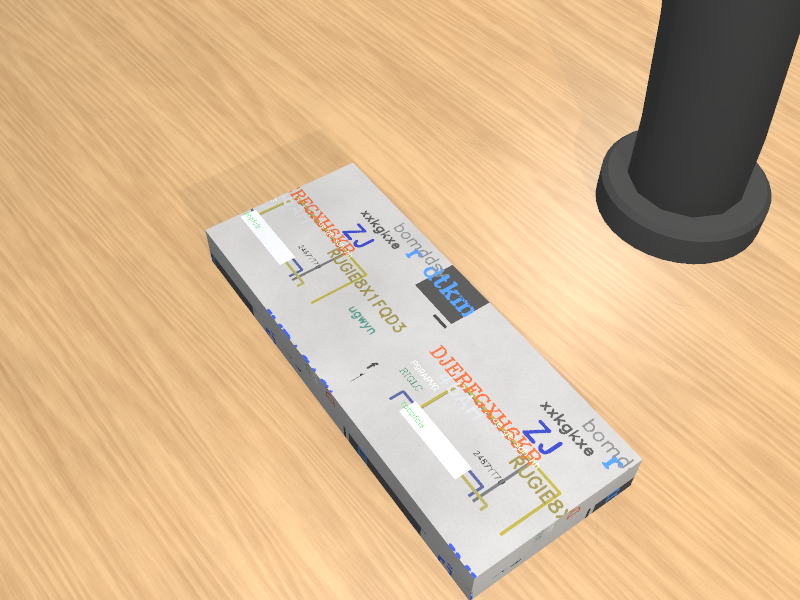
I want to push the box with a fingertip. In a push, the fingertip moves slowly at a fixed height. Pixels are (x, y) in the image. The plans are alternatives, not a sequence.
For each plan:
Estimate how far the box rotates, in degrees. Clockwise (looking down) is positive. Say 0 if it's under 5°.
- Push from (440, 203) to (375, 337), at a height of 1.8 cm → -23
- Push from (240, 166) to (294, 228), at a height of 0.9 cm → 0
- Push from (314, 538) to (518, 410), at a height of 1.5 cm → -32
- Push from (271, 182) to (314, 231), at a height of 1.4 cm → 0
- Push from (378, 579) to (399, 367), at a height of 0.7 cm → -19
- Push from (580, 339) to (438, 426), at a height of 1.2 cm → 29
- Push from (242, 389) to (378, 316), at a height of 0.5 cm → 27
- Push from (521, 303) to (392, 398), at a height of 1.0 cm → 32
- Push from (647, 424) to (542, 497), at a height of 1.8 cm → 20
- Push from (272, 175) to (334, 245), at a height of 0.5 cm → 0
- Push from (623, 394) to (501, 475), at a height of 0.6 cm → 24
